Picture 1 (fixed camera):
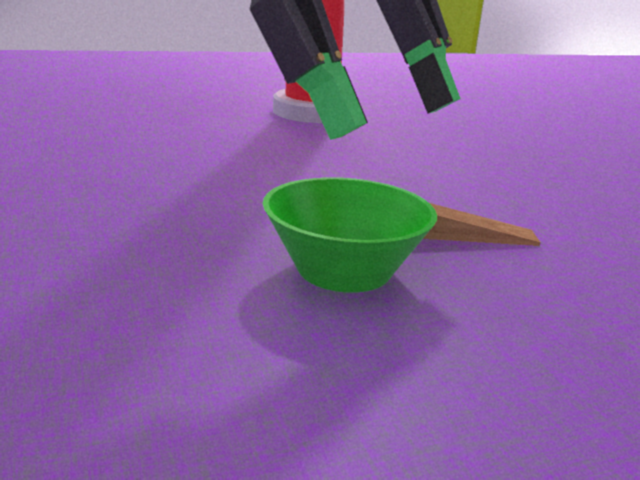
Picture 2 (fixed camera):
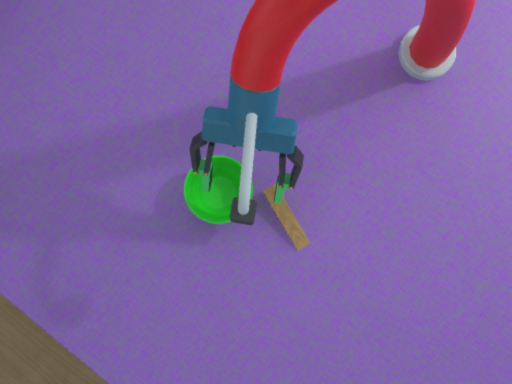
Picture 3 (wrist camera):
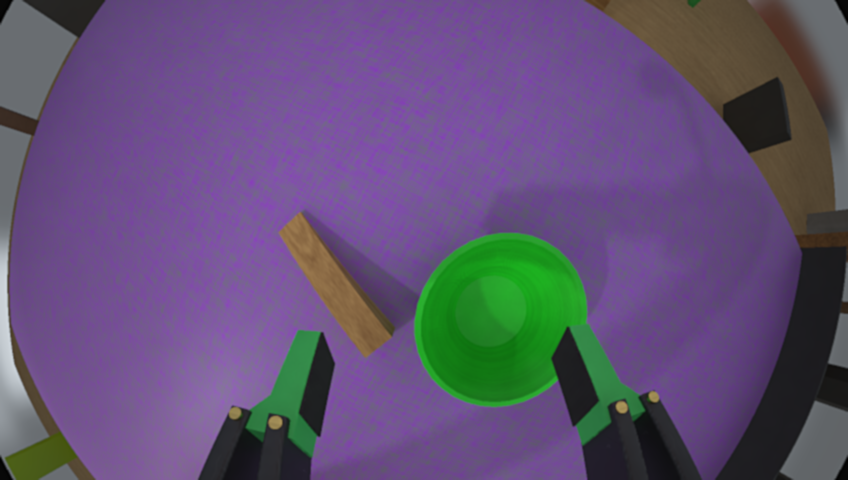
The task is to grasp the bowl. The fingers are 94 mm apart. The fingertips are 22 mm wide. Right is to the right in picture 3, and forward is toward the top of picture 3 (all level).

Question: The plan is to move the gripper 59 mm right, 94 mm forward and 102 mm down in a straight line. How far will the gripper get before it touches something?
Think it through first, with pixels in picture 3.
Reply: Path of the gripper's tip: (447, 351) to (513, 178)
Height above the table: 94 mm to -7 mm
After 66 mm, a finger hits the bowl at (569, 262).
Answer: About 66 mm
